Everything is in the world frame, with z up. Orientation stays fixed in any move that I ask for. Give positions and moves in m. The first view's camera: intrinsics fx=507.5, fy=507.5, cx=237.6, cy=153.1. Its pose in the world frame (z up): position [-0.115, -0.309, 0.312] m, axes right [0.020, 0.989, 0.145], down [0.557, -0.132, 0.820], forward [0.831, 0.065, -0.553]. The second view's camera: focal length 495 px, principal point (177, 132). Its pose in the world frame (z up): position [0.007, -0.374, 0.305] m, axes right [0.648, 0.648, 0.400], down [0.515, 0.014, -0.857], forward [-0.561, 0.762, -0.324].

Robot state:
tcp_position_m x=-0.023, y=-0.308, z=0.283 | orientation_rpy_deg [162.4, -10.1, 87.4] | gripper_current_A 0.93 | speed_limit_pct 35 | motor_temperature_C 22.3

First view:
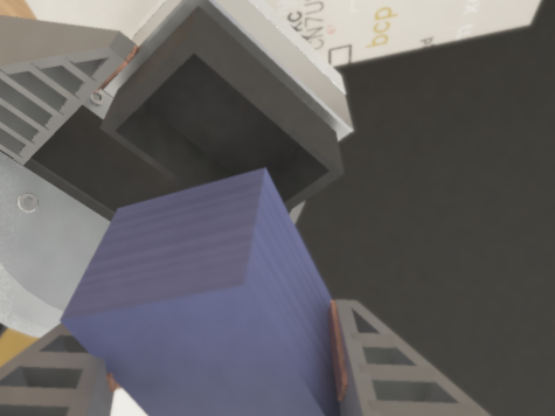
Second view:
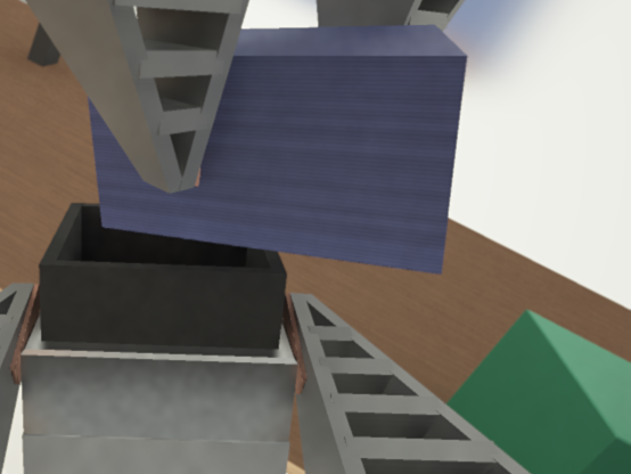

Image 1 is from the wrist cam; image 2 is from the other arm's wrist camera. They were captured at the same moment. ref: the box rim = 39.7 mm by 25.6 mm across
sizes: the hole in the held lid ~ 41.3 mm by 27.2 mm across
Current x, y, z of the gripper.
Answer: x=-0.023, y=-0.308, z=0.283

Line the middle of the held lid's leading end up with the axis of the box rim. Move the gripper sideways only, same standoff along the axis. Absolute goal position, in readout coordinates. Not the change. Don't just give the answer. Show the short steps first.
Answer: Now at x=-0.023, y=-0.308, z=0.283
Move by x=-0.019, y=-0.002, z=-0.007
x: -0.023 - 0.019 = -0.042
y: -0.308 - 0.002 = -0.310
z: 0.283 - 0.007 = 0.276
=> x=-0.042, y=-0.310, z=0.276

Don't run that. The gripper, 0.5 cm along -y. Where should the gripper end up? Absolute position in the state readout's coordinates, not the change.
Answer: x=-0.023, y=-0.313, z=0.283
